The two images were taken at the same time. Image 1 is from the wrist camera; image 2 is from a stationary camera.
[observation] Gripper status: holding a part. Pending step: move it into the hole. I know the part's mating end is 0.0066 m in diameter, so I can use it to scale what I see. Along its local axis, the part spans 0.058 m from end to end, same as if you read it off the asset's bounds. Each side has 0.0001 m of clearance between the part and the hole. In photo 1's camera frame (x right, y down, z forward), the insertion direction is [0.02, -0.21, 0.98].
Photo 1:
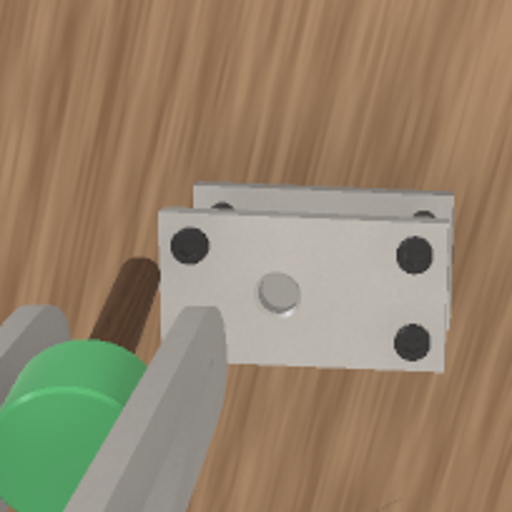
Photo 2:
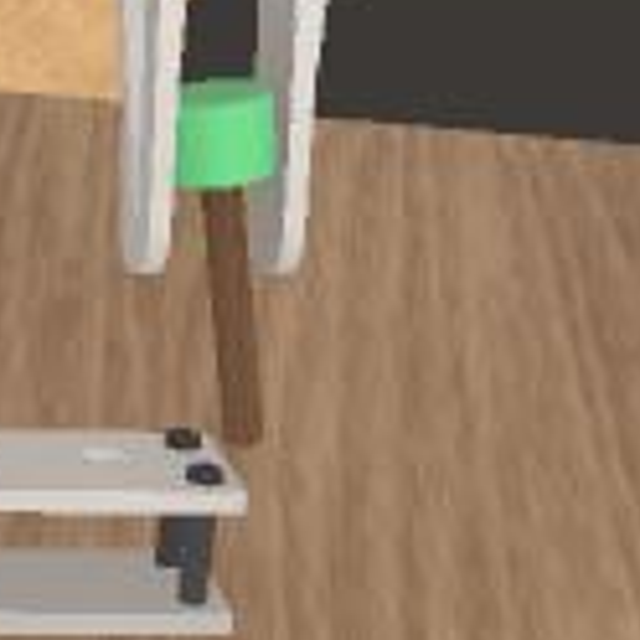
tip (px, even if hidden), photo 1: (141, 273)
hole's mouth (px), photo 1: (277, 295)
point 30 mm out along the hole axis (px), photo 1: (234, 361)
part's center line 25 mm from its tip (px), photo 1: (115, 337)
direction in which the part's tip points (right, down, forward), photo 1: [-0.16, -0.29, 0.94]
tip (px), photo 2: (244, 443)
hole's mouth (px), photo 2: (104, 459)
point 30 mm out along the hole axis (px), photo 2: (122, 283)
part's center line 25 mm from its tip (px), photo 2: (231, 294)
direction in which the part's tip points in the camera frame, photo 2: [0.12, 0.95, 0.28]
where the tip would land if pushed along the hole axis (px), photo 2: (241, 471)
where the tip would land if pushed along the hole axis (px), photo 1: (150, 264)
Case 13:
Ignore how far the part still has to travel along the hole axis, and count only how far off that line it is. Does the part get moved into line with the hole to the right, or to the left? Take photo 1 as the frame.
right
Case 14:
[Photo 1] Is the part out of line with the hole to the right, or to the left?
left
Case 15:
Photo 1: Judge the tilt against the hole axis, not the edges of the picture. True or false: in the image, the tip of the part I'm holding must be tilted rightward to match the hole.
True
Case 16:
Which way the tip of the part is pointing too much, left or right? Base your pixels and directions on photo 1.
It points too much to the left.
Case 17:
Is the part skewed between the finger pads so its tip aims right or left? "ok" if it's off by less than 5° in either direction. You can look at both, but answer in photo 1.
left
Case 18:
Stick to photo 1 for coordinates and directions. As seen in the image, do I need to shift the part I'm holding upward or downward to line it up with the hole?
downward
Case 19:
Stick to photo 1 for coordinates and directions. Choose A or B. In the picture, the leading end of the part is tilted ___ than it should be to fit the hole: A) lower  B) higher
B
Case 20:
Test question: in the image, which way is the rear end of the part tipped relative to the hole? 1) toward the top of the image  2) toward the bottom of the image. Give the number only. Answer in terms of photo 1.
2
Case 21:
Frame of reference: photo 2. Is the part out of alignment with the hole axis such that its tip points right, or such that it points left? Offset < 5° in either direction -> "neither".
right
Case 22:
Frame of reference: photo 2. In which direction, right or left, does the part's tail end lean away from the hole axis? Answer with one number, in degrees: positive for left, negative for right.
11
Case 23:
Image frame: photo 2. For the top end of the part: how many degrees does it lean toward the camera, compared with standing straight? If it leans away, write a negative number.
-2°
